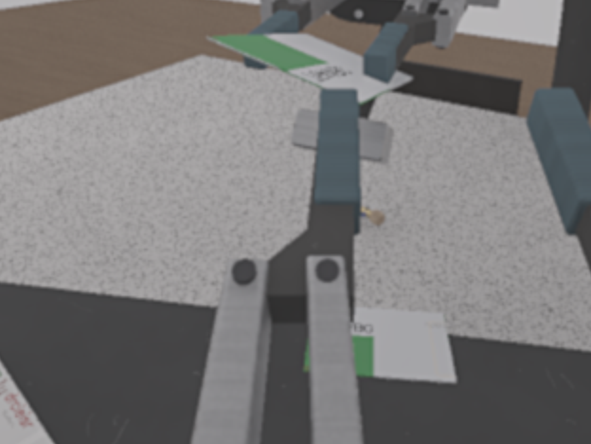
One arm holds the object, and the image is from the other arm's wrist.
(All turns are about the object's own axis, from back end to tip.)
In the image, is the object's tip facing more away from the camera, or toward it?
toward
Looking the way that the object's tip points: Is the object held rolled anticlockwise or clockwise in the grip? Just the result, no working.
anticlockwise
